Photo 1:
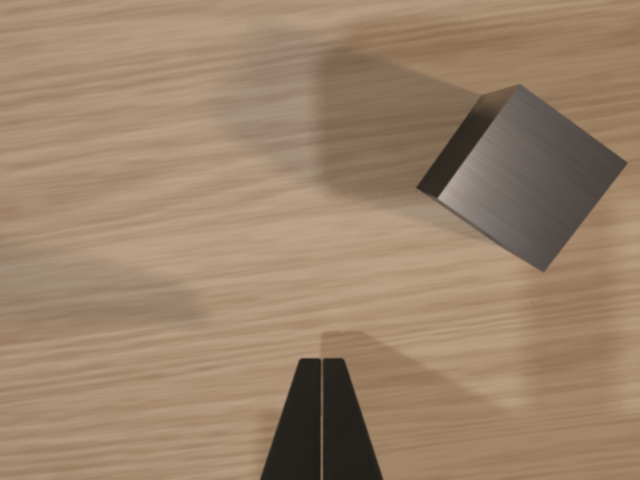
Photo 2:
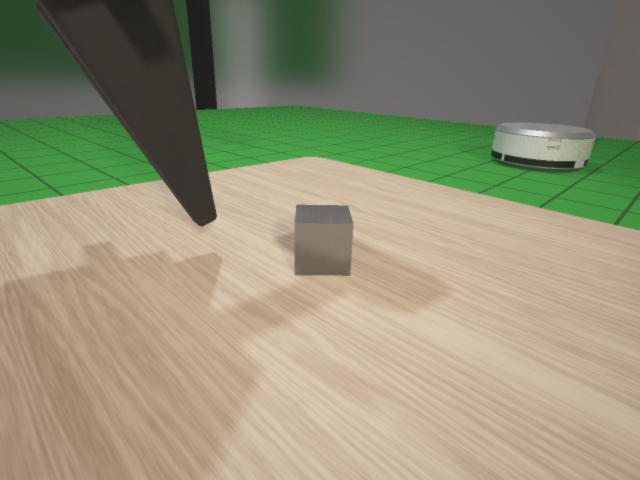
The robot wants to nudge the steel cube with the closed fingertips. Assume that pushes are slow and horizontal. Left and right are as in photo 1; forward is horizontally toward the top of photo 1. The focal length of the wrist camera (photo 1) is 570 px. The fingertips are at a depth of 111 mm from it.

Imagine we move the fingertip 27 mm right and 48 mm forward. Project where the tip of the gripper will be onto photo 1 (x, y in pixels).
(473, 122)

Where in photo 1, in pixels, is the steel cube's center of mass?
(510, 176)

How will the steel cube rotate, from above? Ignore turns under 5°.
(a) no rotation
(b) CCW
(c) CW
c
